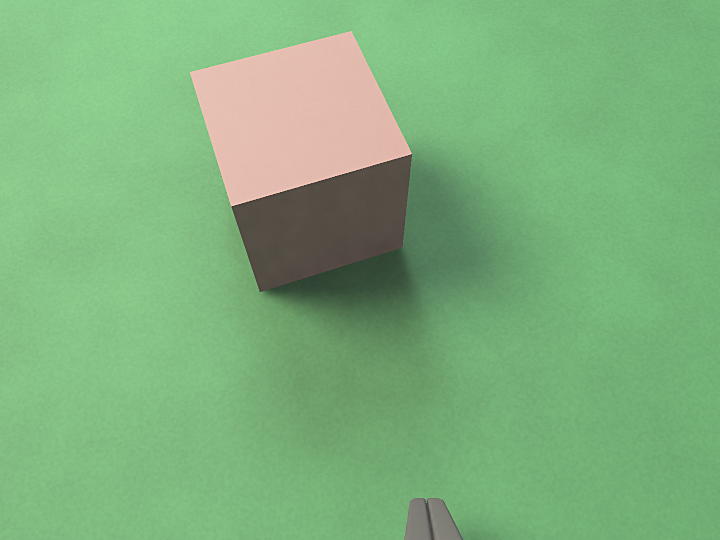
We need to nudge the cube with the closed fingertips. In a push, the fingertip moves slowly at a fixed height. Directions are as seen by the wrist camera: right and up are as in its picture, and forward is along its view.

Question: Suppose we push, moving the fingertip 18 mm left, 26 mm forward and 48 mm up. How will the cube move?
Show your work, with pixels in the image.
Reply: The push goes from (425, 509) to (322, 225).
In the image, it goes mostly up.
The center of mass is at (303, 166). Projected to the push's height, it's at (306, 184).
The push's line passes through the center of mass.
Pushing up, through the center of mass, slides it with almost no turn.
Answer: It slides along with almost no turn.
